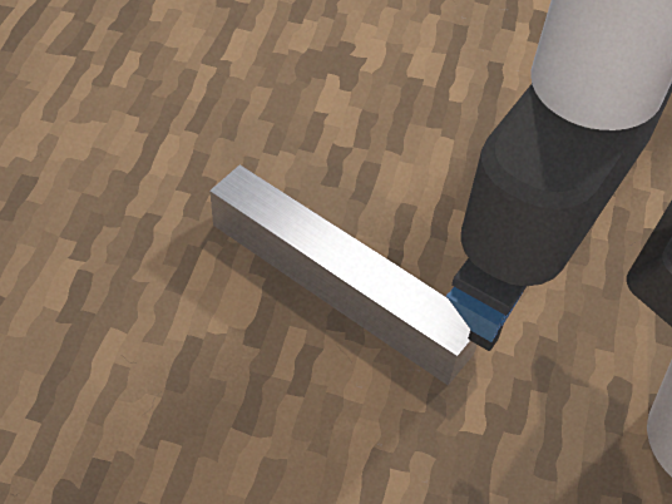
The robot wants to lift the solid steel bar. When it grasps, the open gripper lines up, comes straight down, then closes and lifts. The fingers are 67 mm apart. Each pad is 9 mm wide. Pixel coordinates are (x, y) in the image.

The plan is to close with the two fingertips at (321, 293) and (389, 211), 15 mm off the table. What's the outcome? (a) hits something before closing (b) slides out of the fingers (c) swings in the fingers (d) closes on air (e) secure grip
e
